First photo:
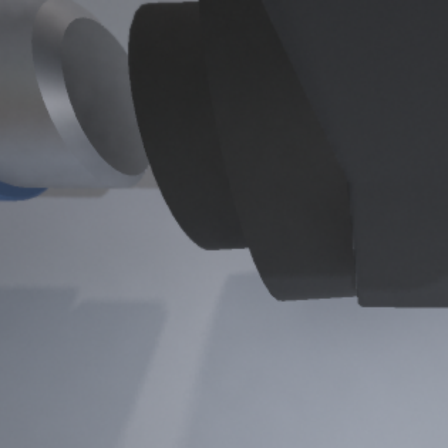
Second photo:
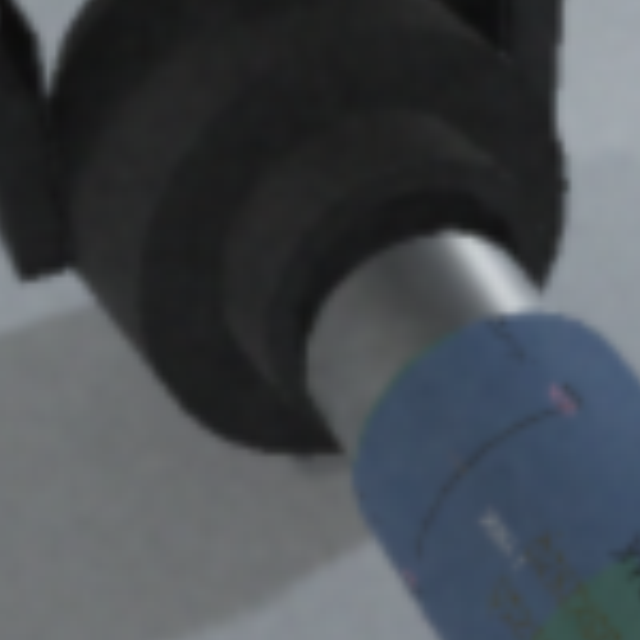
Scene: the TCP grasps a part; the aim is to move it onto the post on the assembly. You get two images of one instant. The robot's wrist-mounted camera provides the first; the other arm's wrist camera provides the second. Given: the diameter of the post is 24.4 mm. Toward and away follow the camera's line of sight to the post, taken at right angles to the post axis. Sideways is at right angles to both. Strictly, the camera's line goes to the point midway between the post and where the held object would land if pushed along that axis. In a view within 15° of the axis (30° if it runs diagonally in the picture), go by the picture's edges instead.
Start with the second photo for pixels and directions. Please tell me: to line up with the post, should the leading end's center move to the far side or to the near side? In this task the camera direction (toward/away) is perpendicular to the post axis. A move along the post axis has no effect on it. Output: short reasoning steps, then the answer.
The second photo: leading end at (410, 302), post at (413, 332)
The first photo: leading end at (190, 143), post at (115, 104)
Let g be the gap along the axis, d the offset away from the second photo's camera, and s the offset to the right in the second photo
s ≈ 1.6 mm
In the second photo it looks 2.8 mm out along the axis: 0.62 g - 0.78 d = 2.8
In the first photo it looks 8.7 mm out along the axis: 0.86 g + 0.01 d - 0.51 s = 8.7
Solving: g = 11.0 mm, d = 5.2 mm
=> near side
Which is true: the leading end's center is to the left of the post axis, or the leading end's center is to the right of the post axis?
right
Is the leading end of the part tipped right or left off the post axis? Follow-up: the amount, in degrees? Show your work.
Leading end at (410, 302)
50 mm back along its center line: (220, 107)
If it were straight, that would be at (256, 96)
The difference has a component of 36.5 px left
At about 8.37 px/mm, that's 36.5 / 8.37 = 4.4 mm
Its rear end leans asin(4.4 / 50) = 5° that way, so its leading end points right
=> right, 5 degrees
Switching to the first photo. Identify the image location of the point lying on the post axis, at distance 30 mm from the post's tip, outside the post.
(307, 105)
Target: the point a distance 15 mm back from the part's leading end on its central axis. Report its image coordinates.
(284, 139)
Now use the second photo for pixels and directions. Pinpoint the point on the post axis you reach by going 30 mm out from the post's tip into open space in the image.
(312, 194)
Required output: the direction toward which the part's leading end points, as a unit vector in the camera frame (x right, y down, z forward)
[0.44, 0.51, -0.74]
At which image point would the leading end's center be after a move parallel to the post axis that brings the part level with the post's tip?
(450, 355)
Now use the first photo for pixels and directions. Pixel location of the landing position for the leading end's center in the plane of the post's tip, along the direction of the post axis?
(122, 143)
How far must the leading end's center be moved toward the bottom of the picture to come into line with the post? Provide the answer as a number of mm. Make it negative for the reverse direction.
-5.3
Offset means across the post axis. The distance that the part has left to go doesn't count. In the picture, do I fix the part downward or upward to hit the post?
Fix it upward in the picture.
